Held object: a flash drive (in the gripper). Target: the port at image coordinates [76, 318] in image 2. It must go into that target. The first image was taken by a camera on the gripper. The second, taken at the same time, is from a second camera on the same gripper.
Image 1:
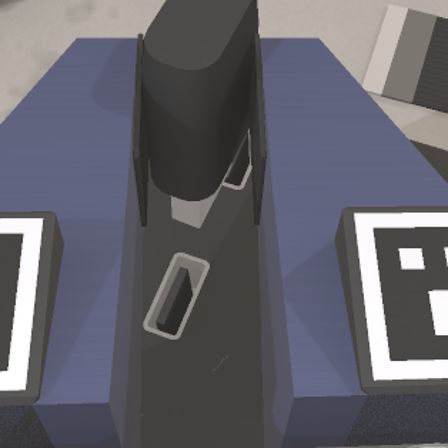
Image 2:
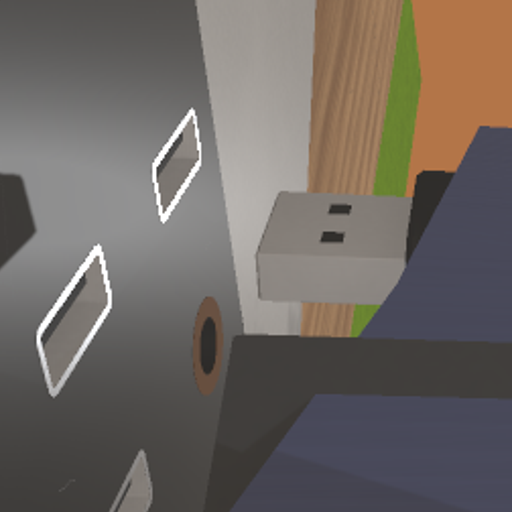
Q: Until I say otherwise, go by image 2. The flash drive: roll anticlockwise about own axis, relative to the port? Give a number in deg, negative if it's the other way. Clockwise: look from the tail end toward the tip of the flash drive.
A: -2.0
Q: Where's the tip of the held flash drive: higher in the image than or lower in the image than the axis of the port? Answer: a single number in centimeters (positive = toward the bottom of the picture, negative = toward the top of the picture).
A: -0.7
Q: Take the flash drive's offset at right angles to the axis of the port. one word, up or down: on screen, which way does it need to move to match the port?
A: down
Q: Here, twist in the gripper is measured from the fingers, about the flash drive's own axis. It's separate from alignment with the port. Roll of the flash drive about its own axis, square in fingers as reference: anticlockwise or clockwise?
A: Clockwise
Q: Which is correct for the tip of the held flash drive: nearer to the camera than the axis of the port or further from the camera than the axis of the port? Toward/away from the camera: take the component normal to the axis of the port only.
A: Further
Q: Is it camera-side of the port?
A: No.
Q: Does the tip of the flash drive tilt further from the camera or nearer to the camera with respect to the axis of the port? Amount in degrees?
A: Nearer, 4.4 degrees
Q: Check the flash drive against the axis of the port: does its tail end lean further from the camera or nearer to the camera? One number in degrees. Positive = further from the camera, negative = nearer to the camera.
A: 4.4
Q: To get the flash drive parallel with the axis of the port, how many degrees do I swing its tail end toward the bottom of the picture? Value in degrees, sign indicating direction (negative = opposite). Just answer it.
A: -0.1
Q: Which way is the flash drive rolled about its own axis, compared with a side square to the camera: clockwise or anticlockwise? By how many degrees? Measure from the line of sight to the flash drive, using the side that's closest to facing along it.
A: Anticlockwise, 28.0 degrees
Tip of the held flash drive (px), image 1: [202, 191]
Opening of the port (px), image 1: [176, 294]
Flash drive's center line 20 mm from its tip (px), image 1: [202, 112]
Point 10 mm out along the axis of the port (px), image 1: [170, 269]
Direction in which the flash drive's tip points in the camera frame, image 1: [-0.06, 0.55, 0.83]
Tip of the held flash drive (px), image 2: [268, 243]
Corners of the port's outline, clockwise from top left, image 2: [97, 251], [108, 302], [52, 390], [39, 336]
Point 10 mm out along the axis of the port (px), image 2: [209, 322]
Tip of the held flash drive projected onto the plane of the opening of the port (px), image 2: [128, 238]
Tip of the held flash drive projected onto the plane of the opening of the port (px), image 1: [207, 225]
